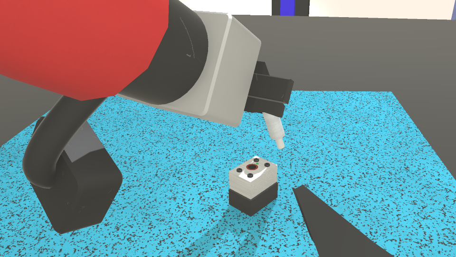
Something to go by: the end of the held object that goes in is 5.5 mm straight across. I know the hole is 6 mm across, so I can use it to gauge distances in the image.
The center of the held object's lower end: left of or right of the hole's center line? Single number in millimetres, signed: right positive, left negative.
22
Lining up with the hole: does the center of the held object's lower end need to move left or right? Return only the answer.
Left
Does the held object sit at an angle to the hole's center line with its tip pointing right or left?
Right
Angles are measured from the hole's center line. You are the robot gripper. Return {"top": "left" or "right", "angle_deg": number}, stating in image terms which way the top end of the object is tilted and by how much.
{"top": "left", "angle_deg": 16.5}
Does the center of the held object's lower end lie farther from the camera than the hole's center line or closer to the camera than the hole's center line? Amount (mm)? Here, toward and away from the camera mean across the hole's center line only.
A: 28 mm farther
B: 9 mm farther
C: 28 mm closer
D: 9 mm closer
A
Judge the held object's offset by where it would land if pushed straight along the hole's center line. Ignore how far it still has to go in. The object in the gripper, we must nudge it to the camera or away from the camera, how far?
To the camera, 28 mm.
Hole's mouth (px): x=252, y=166
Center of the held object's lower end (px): x=281, y=147
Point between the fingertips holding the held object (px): x=271, y=109
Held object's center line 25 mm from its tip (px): x=272, y=120
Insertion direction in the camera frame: [0.03, 0.90, 0.44]
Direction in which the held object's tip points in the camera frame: [0.32, 0.84, 0.44]
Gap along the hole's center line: 1 mm
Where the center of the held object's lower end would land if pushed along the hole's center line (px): x=281, y=148
